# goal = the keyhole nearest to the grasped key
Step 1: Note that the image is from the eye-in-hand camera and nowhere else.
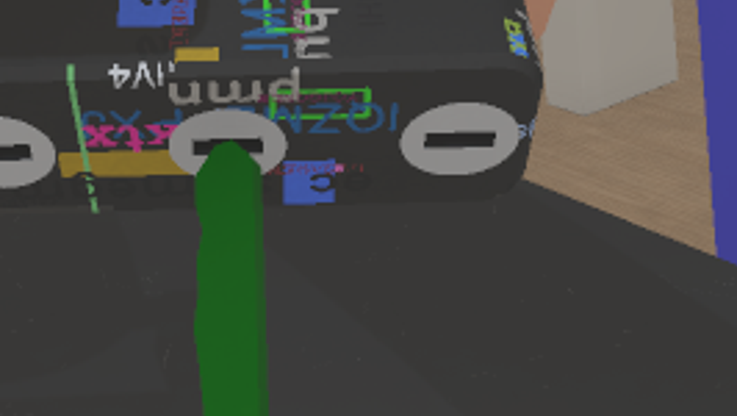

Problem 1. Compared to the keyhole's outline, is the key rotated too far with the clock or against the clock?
against

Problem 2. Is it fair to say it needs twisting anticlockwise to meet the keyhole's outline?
No
